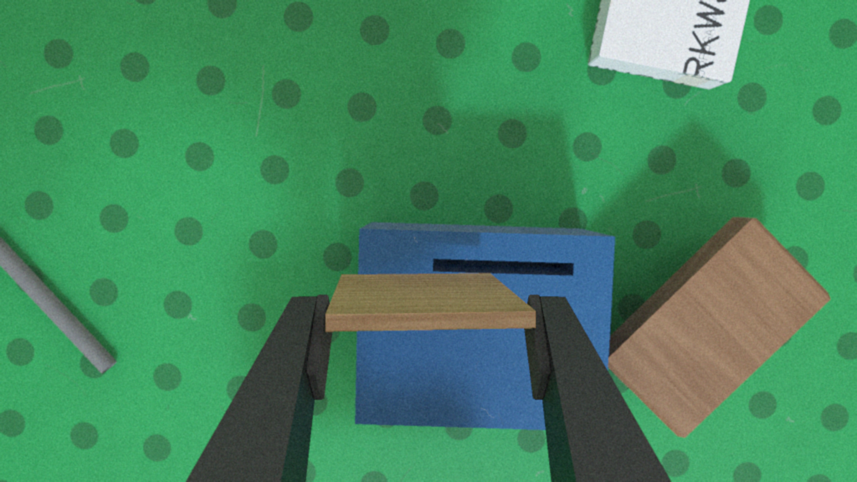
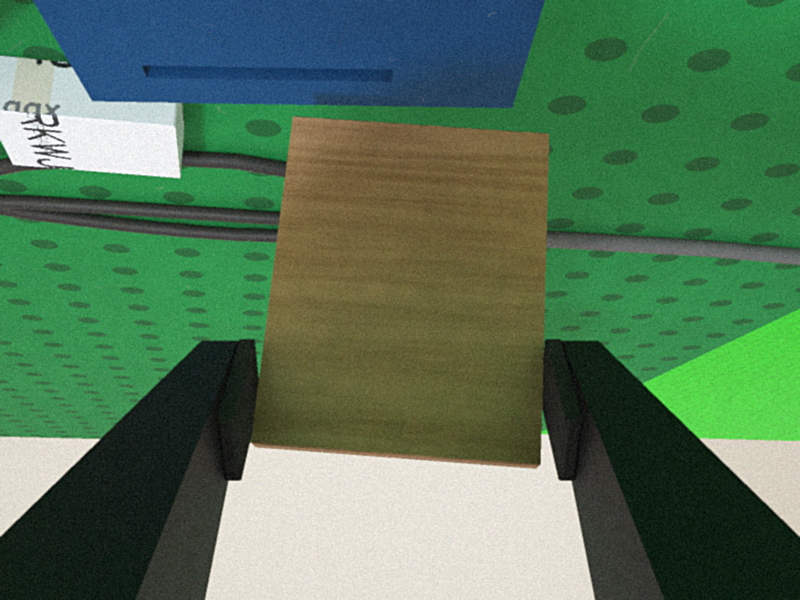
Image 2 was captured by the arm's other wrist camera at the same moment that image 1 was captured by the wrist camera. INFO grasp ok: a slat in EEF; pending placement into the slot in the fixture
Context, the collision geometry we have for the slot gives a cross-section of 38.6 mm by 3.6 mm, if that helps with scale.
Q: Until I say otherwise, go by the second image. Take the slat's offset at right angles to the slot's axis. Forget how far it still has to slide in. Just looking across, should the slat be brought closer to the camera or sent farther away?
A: farther away

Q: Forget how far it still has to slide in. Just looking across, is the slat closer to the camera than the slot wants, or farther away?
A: closer

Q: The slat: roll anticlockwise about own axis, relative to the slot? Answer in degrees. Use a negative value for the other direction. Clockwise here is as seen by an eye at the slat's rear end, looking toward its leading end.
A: 2

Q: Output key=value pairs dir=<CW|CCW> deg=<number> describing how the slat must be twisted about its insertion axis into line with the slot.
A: dir=CW deg=2

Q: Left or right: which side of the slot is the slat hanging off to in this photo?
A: right

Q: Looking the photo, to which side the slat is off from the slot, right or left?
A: Right

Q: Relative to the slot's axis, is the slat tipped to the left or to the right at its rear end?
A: Left

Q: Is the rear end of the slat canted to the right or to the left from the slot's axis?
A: Left

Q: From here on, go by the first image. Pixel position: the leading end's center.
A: [416, 279]

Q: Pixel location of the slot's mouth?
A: [503, 267]

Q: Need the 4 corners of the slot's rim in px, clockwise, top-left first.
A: [433, 258], [574, 263], [573, 275], [432, 271]

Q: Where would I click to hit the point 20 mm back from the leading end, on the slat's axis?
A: [421, 293]

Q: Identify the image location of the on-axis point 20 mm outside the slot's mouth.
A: [512, 276]

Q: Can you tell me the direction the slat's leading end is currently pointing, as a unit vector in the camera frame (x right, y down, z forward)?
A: [-0.08, -0.09, 0.99]

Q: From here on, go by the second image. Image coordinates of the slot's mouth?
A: [268, 73]

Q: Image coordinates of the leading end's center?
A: [420, 129]

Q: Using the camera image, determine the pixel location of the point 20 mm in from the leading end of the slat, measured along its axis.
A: [410, 252]

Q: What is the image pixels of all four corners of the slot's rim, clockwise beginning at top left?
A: [141, 65], [392, 69], [392, 82], [147, 77]

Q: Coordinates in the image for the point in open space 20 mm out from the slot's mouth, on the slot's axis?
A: [263, 191]

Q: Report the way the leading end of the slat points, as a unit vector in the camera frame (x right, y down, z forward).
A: [0.08, -0.95, 0.32]

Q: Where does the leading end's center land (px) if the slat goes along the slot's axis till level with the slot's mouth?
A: [419, 66]

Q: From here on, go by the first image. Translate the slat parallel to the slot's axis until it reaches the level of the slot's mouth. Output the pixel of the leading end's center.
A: [417, 274]

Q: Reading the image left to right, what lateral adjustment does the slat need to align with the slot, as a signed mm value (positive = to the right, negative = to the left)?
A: +23.6 mm

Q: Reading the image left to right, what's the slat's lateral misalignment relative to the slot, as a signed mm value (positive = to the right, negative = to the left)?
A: -23.6 mm

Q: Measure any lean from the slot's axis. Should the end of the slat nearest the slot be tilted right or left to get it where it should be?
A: right

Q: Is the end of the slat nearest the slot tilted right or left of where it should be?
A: left
